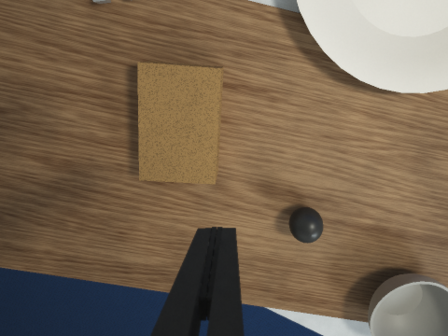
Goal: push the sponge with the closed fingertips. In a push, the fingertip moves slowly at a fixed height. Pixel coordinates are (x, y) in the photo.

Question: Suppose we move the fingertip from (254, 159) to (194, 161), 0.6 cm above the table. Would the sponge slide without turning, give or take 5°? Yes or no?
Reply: No
